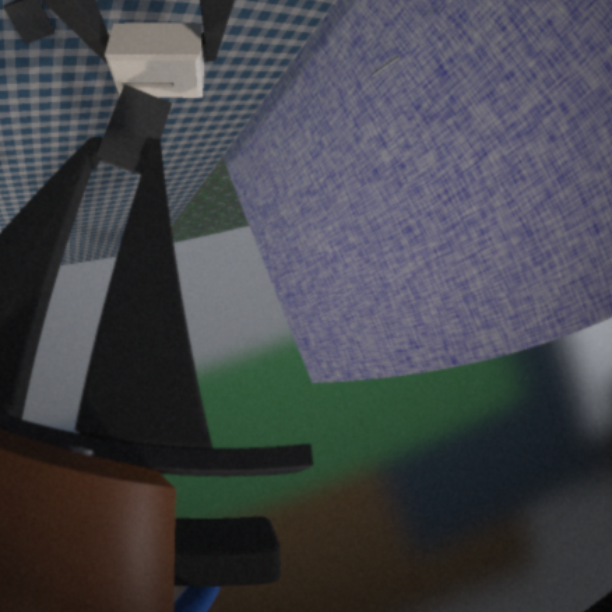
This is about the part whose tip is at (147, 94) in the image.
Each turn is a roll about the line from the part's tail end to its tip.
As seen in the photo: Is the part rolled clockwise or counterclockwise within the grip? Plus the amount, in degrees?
clockwise, 23°

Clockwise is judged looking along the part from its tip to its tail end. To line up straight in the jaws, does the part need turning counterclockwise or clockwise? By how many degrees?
clockwise, 23°
